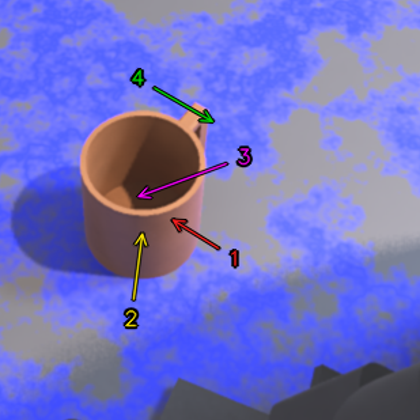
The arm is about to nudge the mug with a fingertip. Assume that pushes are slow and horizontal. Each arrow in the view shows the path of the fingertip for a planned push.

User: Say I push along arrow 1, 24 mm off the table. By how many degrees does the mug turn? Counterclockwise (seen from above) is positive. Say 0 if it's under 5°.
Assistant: 0
